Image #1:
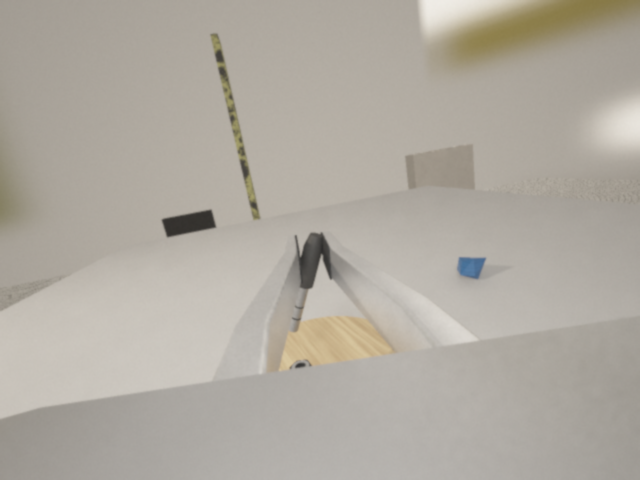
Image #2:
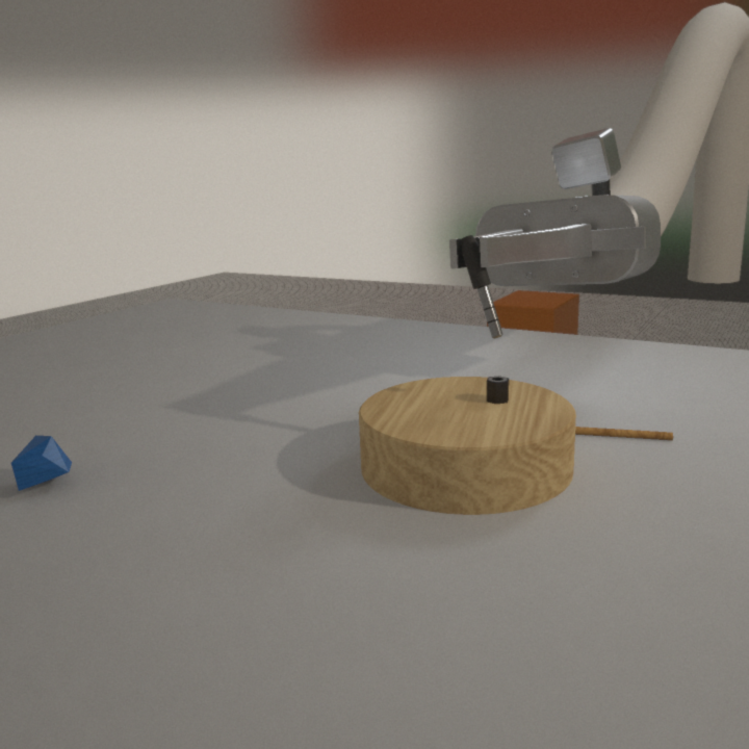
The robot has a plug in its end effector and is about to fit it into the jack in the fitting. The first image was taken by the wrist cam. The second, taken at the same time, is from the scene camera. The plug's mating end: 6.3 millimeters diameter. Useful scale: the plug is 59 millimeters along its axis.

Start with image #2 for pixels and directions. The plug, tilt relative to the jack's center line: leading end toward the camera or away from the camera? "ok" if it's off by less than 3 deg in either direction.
toward

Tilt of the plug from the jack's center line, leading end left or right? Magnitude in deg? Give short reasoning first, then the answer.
Leading end at (498, 337)
50 mm back along its center line: (471, 252)
If it were straight, that would be at (498, 246)
The difference has a component of 27.7 px left
At about 1.85 px/mm, that's 27.7 / 1.85 = 15.0 mm
Its upper end leans asin(15.0 / 50) = 17° that way, so its leading end points right
Answer: right, 17 deg

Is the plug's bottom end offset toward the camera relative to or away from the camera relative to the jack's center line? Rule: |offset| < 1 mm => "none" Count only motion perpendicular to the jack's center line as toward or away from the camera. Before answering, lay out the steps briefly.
Image #2: leading end at (498, 337), jack at (497, 379)
Image #1: leading end at (292, 330), jack at (300, 366)
Let g be the gap along the axis, d the offset away from image #2's camera, and s the offset to the right in image #2
s ≈ -0.1 mm
In image #2 it looks 22.9 mm out along the axis: 0.96 g + 0.29 d = 22.9
In image #1 it looks 19.5 mm out along the axis: 0.82 g - 0.54 d - 0.2 s = 19.5
Solving: g = 23.8 mm, d = 0.1 mm
Answer: none
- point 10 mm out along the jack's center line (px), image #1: (297, 351)
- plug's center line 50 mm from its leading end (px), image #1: (312, 250)
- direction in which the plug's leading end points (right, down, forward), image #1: [-0.23, 0.92, 0.32]
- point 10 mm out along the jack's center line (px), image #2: (497, 361)
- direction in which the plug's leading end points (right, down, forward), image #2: [0.28, 0.96, -0.06]
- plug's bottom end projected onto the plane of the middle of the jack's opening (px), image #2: (497, 379)
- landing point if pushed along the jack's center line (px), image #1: (300, 365)
